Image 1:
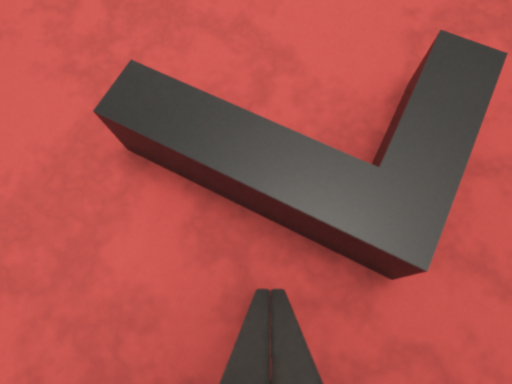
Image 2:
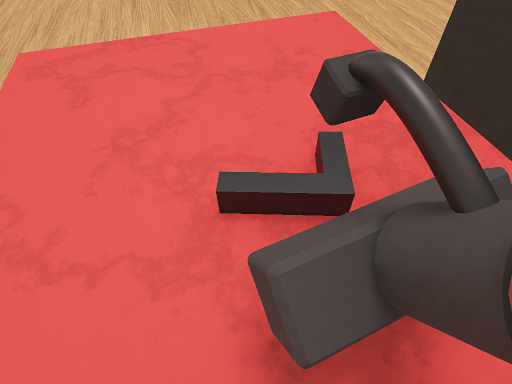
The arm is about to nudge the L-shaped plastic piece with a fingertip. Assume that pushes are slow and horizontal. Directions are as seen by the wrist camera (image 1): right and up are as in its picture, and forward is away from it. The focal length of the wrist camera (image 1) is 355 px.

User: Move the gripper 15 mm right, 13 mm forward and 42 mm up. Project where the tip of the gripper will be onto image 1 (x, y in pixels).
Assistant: [308, 173]

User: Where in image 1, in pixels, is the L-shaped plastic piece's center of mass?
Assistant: [318, 156]

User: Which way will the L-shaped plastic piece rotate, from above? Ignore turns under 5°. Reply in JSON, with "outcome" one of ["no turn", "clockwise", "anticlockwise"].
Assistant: {"outcome": "no turn"}

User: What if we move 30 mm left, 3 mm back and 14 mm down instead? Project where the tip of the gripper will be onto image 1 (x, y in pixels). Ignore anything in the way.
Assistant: [178, 342]

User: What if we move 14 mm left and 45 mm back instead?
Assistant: [211, 361]
